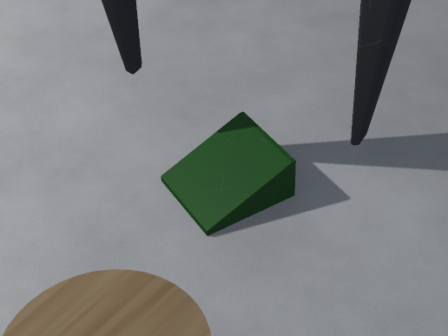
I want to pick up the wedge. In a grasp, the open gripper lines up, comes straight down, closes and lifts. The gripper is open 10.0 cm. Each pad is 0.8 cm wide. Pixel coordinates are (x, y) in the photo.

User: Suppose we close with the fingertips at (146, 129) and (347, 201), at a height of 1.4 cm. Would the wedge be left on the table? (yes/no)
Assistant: yes
